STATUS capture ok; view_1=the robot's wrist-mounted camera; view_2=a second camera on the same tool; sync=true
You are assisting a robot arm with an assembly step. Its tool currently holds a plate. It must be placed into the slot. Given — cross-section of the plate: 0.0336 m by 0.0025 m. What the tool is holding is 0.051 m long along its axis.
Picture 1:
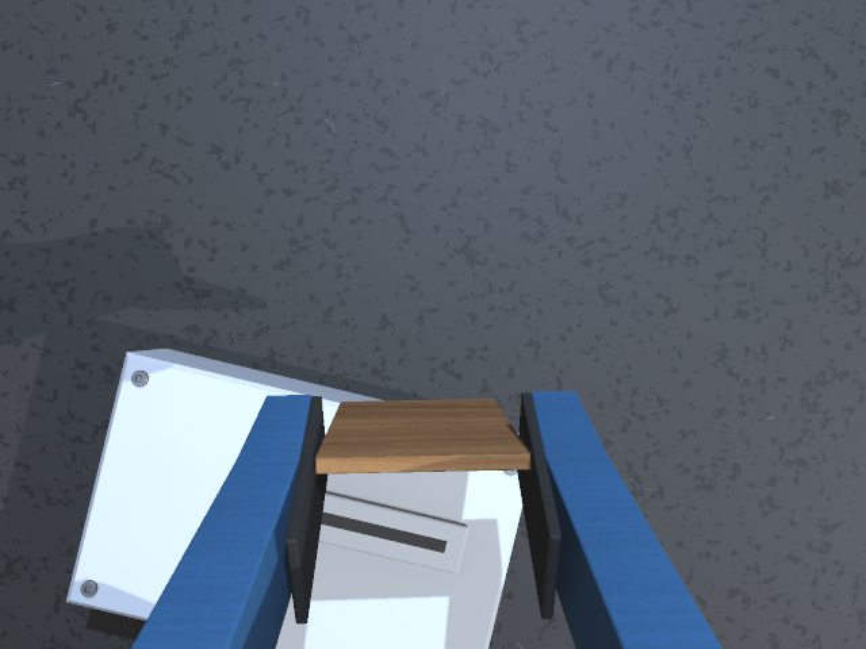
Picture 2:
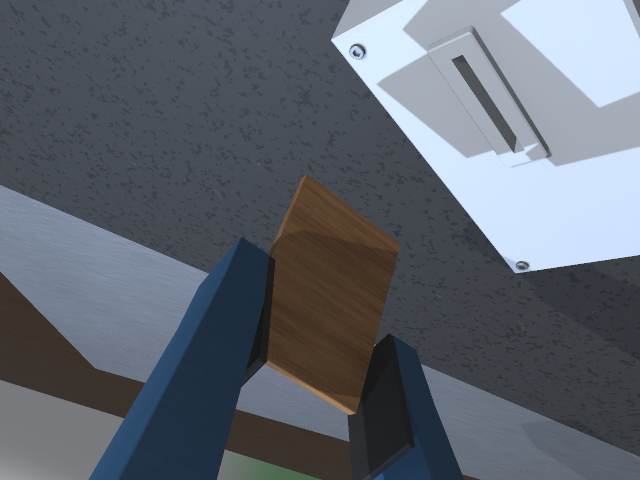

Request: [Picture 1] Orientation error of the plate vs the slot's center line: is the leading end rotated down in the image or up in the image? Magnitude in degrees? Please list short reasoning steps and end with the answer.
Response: Leading end at (417, 405)
50 mm back along its center line: (423, 461)
If it were straight, that would be at (416, 438)
The difference has a component of 24.0 px down in the image
At about 6.37 px/mm, that's 24.0 / 6.37 = 3.8 mm
Its rear end leans asin(3.8 / 50) = 4° that way, so its leading end points up in the image
Final answer: Up, 4 deg

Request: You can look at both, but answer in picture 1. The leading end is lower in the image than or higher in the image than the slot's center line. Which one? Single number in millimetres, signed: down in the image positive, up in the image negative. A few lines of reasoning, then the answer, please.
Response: Leading end at (417, 405), slot at (379, 531)
Gap along the axis ≈ 26.4 mm
Pushed straight in, it lands at (417, 395)
Its miss has a component of 136.3 px up in the image
Scale that way ≈ 3.95 px/mm
Offset = 136.3 / 3.95 = 34.5 mm
Final answer: -34.5

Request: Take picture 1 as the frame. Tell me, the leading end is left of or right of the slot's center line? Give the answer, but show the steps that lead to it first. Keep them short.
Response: Leading end at (417, 405), slot at (379, 531)
Gap along the axis ≈ 26.4 mm
Pushed straight in, it lands at (417, 395)
Its miss has a component of 38.0 px right
Scale that way ≈ 3.96 px/mm
Offset = 38.0 / 3.96 = 9.6 mm
Final answer: Right

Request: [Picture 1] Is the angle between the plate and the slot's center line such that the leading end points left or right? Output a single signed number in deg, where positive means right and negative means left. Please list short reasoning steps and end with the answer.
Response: Leading end at (417, 405)
50 mm back along its center line: (423, 461)
If it were straight, that would be at (416, 438)
The difference has a component of 7.2 px right
At about 6.37 px/mm, that's 7.2 / 6.37 = 1.1 mm
Its rear end leans asin(1.1 / 50) = 1° that way, so its leading end points left
Final answer: -1

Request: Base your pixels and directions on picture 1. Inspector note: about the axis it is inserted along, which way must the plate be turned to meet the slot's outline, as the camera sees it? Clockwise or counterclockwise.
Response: clockwise

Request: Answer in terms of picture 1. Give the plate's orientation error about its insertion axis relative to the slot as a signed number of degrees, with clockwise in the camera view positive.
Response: -14°
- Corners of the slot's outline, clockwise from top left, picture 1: (315, 510), (447, 541), (444, 553), (312, 522)
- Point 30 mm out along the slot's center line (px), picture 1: (372, 567)
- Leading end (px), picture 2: (352, 211)
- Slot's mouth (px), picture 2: (489, 107)
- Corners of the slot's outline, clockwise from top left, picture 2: (451, 59), (462, 54), (525, 150), (514, 153)
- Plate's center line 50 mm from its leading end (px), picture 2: (297, 374)
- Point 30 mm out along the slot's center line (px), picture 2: (470, 193)
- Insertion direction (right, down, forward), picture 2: [0.30, -0.78, 0.54]
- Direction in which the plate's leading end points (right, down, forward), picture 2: [0.28, -0.75, 0.61]
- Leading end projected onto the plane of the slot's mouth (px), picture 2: (377, 143)
